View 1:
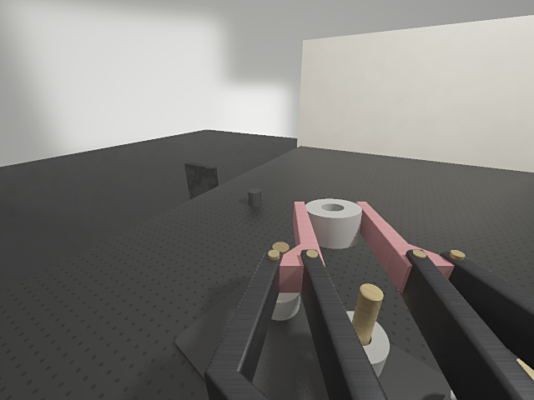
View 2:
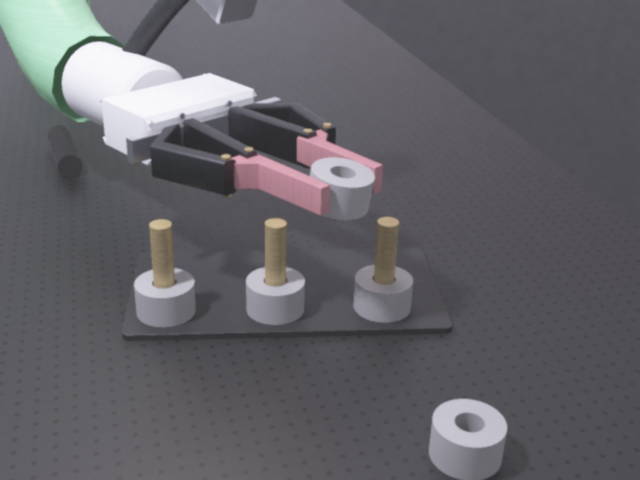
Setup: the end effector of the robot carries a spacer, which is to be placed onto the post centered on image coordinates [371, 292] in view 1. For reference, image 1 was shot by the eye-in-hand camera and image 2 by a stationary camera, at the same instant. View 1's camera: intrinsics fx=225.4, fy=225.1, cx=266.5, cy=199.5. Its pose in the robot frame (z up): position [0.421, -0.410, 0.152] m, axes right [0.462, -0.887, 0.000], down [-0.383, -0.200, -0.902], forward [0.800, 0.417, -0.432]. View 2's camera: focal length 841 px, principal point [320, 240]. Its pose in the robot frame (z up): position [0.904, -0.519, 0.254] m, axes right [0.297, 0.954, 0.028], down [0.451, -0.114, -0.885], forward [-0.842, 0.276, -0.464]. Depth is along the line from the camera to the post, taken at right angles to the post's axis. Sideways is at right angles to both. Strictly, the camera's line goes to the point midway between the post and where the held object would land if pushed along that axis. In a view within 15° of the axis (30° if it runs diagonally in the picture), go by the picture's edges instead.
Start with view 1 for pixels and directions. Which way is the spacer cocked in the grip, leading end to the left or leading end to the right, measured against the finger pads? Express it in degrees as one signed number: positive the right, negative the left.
+3

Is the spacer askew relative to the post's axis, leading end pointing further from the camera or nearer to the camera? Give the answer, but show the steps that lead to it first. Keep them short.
Leading end at [331, 235]
10 mm back along its center line: [331, 220]
If it were straight, that would be at [333, 221]
The difference has a component of 0.8 px further from the camera
At about 0.85 px/mm, that's 0.8 / 0.85 = 0.9 mm
Its top leans asin(0.9 / 10) = 5° that way, so its leading end points nearer to the camera
=> Nearer

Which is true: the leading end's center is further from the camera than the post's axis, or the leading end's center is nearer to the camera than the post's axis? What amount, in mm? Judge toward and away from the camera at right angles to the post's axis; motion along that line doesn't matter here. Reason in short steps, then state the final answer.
View 1: leading end at [331, 235], post at [371, 292]
View 2: leading end at [337, 204], post at [275, 223]
Let g be the gap along the axis, d the offset away from view 1's camera, and s the offset to the right in view 1
s ≈ -26.4 mm
In view 1 it looks 22.2 mm out along the axis: 0.73 g + 0.68 d + 0.09 s = 22.2
In view 2 it looks 9.5 mm out along the axis: 0.89 g - 0.43 d - 0.13 s = 9.5
Solving: g = 16.0 mm, d = 19.0 mm
=> Further, 19.0 mm

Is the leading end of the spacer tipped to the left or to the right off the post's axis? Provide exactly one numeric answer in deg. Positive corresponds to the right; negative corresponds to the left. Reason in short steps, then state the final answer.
Leading end at [331, 235]
10 mm back along its center line: [331, 220]
If it were straight, that would be at [333, 221]
The difference has a component of 1.7 px to the left
At about 1.76 px/mm, that's 1.7 / 1.76 = 1.0 mm
Its top leans asin(1.0 / 10) = 6° that way, so its leading end points to the right
=> +6

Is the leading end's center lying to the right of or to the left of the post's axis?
Left

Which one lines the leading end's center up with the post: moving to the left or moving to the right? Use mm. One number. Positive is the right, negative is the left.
+26.4
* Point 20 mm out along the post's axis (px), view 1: [379, 262]
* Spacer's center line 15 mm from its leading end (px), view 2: [341, 178]
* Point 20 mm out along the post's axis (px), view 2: [275, 188]
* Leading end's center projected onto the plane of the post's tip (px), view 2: [335, 232]
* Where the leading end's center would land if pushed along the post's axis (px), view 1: [328, 256]
